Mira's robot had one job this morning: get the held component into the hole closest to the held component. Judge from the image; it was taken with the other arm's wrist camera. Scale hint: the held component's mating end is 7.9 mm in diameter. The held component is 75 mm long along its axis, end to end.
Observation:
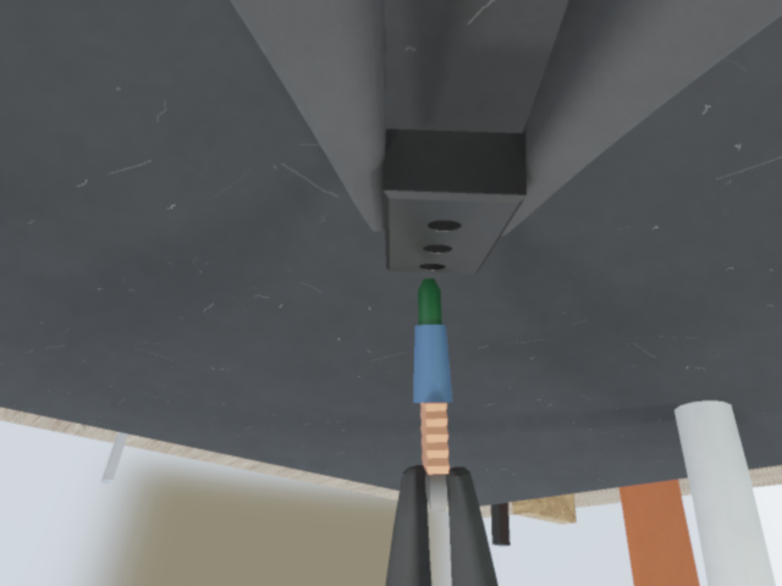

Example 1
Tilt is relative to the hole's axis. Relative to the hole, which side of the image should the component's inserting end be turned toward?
Right

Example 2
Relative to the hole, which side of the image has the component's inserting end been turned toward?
Left

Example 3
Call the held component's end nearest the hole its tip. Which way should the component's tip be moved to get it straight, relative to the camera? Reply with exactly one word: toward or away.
away

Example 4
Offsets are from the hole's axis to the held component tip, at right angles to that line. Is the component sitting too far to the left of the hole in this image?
Yes
